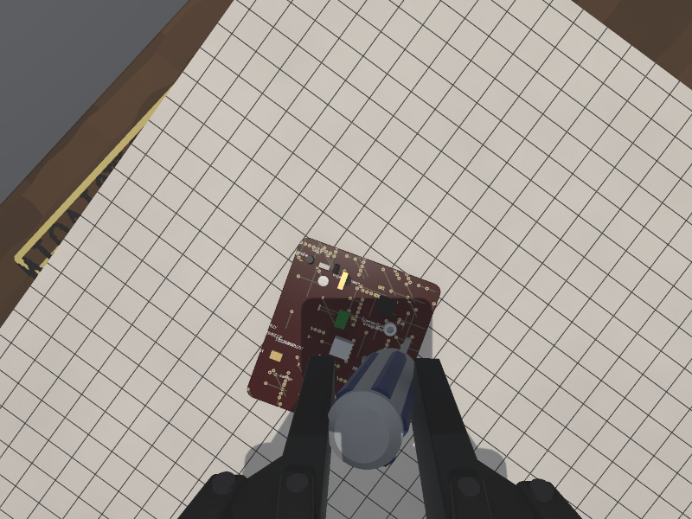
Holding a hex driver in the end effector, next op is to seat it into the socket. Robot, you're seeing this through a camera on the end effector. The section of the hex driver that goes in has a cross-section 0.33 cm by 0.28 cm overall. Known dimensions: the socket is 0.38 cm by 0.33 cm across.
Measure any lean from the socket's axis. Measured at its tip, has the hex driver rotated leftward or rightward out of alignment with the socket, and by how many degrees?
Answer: Rightward, 11°
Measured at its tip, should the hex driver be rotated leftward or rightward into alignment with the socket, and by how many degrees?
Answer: Leftward, 11°
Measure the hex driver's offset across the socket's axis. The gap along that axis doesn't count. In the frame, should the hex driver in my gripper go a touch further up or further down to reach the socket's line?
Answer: up
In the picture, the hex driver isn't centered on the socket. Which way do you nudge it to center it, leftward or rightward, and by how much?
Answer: Leftward, 8.7 mm
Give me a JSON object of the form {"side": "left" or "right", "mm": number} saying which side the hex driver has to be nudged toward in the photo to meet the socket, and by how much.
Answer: {"side": "left", "mm": 8.7}
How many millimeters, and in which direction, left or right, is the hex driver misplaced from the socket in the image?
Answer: 8.7 mm, right
